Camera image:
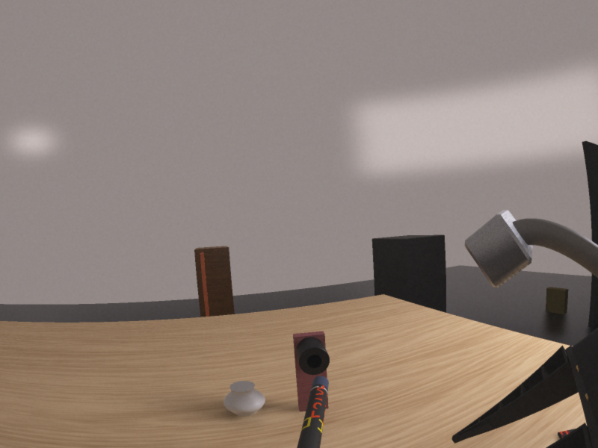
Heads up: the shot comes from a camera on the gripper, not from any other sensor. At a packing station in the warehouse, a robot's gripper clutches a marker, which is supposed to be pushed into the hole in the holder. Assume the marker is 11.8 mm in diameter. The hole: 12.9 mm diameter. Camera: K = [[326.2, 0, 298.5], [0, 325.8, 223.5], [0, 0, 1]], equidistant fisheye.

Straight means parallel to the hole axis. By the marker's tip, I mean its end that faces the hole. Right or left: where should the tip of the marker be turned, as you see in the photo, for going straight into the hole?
left
